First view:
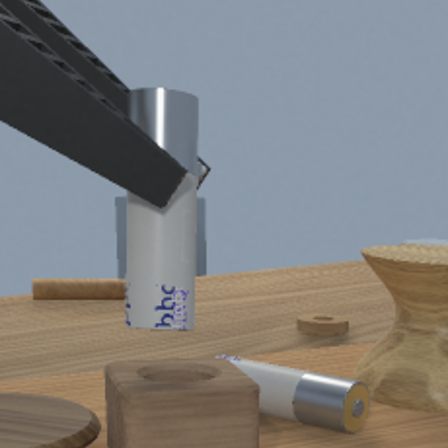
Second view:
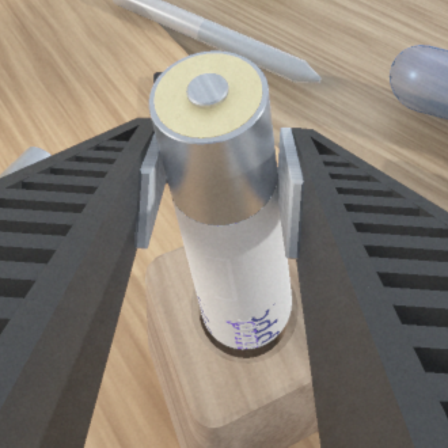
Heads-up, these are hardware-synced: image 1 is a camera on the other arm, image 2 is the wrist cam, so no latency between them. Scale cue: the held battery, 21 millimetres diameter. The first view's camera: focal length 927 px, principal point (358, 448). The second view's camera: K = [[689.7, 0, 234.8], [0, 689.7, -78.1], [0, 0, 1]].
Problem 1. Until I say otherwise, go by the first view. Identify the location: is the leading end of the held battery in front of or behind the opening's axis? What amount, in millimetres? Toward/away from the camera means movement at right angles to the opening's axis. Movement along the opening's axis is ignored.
1.8 mm behind

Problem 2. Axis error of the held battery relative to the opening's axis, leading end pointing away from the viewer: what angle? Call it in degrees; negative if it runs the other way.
-9

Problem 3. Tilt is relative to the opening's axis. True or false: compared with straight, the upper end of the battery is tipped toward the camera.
False

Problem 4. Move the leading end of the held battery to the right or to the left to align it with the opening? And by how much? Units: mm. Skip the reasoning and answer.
5.7 mm right

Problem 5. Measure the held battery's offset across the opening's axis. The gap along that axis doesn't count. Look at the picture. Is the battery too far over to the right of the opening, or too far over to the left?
left

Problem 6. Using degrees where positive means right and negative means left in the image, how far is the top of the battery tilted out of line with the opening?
2°

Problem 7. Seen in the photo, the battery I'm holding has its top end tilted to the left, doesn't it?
No
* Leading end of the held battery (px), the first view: (160, 328)
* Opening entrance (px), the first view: (179, 372)
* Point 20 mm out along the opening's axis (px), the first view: (178, 309)
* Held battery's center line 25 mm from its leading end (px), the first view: (161, 247)
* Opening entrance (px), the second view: (244, 305)
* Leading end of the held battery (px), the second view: (246, 301)
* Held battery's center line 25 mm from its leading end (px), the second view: (235, 239)
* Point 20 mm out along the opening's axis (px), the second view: (249, 260)
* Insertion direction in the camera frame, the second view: [-0.05, 0.83, 0.56]
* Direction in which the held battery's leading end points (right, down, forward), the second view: [0.10, 0.82, 0.56]
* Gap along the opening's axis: 13.5 mm
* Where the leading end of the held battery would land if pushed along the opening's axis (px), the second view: (242, 330)
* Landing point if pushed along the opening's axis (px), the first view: (161, 371)

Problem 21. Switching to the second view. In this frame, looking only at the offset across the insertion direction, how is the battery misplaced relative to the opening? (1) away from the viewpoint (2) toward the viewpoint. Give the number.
2

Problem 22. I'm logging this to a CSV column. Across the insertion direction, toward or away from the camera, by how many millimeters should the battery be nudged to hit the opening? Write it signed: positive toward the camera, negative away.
-5.9
